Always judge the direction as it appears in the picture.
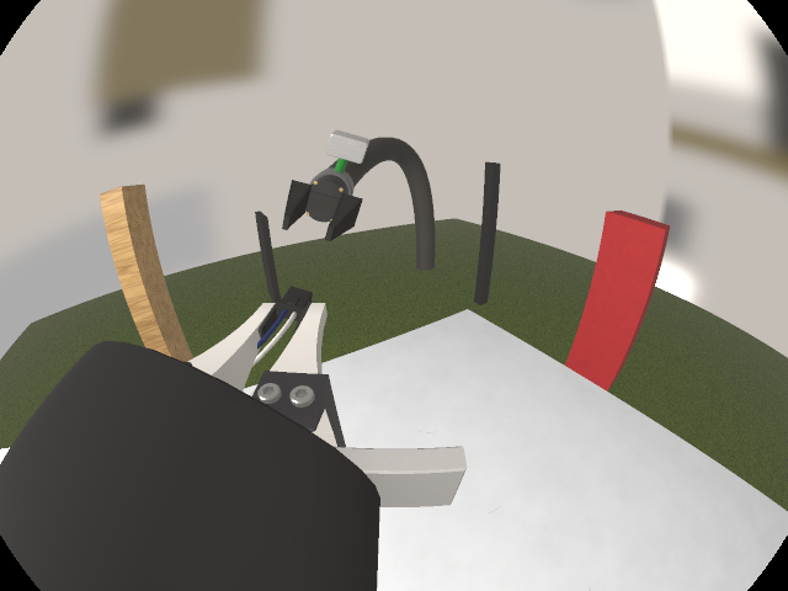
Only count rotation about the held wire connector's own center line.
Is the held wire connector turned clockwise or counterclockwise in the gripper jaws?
clockwise
